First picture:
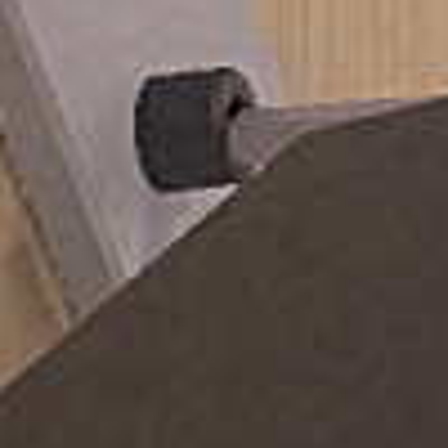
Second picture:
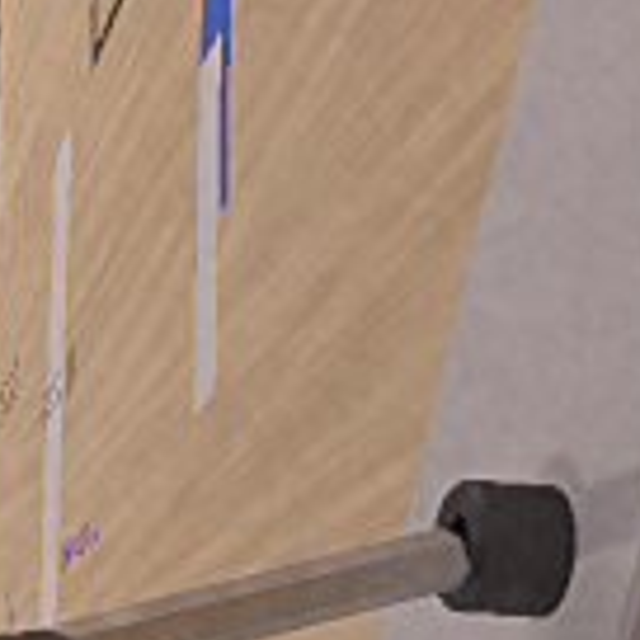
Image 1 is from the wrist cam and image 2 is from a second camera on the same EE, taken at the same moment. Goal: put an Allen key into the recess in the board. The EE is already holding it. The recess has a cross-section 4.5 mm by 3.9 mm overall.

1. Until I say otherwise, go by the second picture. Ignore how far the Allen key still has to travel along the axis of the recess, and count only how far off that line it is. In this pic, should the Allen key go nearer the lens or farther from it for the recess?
Farther
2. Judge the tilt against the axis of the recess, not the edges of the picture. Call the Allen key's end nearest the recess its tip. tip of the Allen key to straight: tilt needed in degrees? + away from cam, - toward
-14°
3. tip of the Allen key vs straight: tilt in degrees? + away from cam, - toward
+14°
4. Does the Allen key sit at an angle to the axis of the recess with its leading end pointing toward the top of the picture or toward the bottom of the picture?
up
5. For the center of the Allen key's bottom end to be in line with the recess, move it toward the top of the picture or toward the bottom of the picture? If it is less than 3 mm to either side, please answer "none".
none
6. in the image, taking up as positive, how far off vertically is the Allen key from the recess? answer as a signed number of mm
-1 mm
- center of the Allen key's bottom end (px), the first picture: (243, 138)
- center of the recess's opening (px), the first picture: (240, 125)
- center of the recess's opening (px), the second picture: (454, 545)
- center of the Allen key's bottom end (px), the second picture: (452, 557)
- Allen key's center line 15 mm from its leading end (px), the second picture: (240, 610)
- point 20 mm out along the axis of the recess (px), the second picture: (142, 525)
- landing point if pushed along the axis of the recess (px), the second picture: (463, 557)
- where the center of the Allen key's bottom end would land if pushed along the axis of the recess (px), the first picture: (233, 139)
